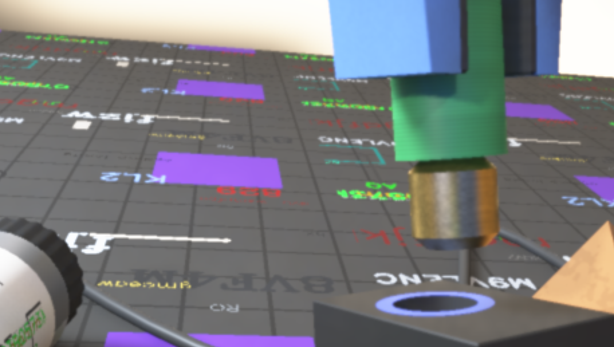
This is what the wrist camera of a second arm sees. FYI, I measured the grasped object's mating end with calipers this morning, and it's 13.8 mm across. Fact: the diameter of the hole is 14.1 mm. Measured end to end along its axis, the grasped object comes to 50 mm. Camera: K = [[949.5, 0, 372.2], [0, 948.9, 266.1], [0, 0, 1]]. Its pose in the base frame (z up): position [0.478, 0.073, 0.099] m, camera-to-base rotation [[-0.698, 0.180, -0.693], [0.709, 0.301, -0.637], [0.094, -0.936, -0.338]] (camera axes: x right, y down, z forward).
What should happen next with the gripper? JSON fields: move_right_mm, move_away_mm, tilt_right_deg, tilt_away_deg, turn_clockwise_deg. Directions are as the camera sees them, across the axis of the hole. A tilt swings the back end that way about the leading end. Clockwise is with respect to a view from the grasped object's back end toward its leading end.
{"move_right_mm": -3.6, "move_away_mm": 4.1, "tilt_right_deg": 2, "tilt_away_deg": -1, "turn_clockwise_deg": 0}
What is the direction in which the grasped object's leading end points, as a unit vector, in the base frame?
[0.04, 0.26, -0.96]
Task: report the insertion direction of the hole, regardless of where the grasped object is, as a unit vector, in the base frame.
[0.04, 0.22, -0.97]
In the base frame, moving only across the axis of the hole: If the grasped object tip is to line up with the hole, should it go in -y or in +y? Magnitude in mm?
-y, 5 mm
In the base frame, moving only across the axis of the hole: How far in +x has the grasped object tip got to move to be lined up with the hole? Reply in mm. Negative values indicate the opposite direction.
-1
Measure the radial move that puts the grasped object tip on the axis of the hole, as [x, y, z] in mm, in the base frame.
[-0.8, -5.3, -1.2]
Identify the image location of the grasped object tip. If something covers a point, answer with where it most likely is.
[456, 246]
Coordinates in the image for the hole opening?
[435, 303]
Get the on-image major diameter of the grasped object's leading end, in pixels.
61 px
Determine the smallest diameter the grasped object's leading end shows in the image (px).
7 px
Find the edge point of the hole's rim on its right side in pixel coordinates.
[478, 302]
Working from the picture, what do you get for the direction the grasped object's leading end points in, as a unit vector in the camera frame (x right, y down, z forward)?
[0.07, 0.99, 0.13]
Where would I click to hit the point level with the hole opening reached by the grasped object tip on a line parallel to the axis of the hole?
[457, 308]
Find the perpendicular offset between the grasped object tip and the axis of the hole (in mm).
5 mm
